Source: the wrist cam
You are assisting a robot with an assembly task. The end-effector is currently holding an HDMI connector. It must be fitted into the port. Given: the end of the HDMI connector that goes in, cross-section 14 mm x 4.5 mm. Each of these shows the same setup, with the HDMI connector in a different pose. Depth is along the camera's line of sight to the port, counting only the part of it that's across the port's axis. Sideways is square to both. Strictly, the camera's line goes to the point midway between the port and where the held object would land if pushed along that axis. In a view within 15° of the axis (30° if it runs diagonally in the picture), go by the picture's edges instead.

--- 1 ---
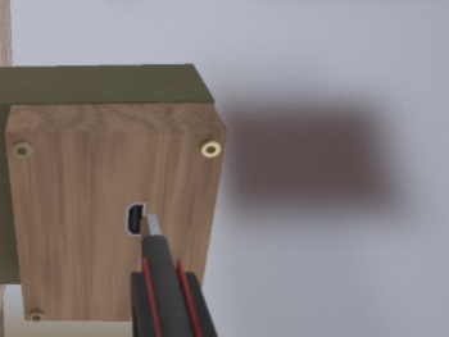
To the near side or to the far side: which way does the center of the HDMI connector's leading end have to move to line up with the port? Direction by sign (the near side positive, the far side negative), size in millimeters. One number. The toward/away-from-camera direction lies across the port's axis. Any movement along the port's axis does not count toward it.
-14.5
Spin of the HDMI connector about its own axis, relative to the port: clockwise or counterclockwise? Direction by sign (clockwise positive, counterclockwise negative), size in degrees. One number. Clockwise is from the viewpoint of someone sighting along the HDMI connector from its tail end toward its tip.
-3

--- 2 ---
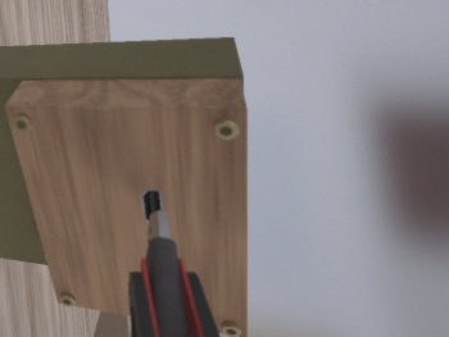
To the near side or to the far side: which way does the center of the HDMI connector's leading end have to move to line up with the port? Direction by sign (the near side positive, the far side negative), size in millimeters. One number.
-3.3
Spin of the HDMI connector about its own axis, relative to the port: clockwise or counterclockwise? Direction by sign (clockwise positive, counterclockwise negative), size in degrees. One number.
+11

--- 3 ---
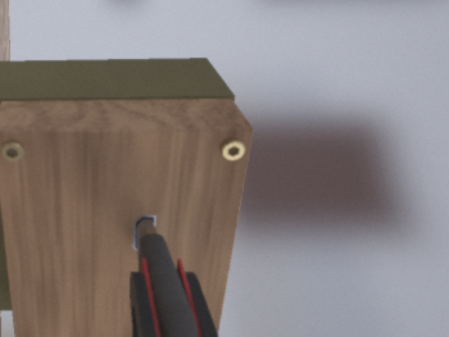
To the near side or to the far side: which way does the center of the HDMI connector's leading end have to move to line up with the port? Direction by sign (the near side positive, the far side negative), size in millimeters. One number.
+0.1
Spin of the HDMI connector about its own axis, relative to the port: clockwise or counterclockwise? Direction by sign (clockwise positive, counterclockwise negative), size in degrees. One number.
0

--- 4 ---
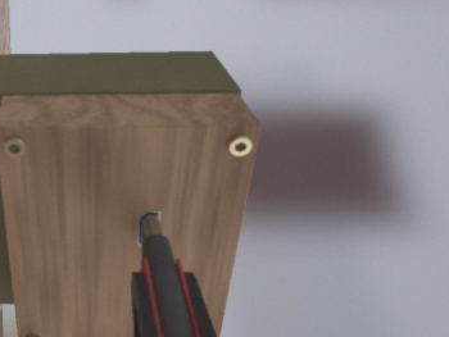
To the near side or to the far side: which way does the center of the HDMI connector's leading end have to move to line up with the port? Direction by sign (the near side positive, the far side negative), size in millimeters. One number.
0.0
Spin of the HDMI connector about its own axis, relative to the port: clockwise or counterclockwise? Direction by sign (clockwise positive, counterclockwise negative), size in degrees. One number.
0

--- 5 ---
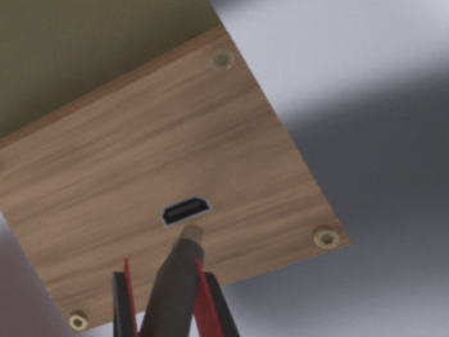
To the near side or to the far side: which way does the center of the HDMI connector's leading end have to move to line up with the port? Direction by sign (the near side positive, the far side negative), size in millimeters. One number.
+4.7
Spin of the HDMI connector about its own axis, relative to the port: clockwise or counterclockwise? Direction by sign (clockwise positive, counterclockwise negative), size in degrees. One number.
-36

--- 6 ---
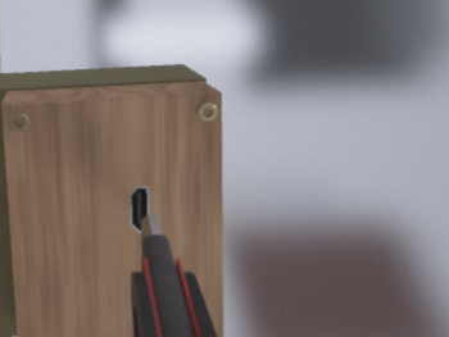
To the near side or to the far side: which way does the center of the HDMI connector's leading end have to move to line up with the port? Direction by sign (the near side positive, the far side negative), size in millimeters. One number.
+0.2
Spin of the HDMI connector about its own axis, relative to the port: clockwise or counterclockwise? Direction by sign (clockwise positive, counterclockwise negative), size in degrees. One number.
0

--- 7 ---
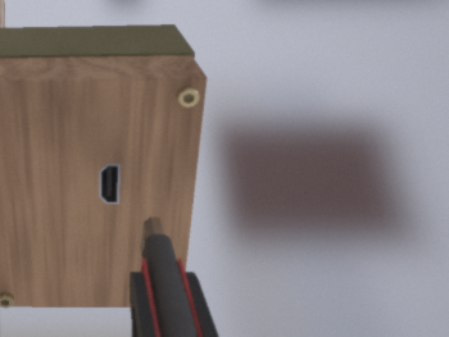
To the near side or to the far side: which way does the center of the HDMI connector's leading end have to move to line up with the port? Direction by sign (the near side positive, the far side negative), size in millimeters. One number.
+10.3
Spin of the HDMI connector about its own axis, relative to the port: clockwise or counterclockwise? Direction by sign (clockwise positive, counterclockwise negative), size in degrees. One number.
+4
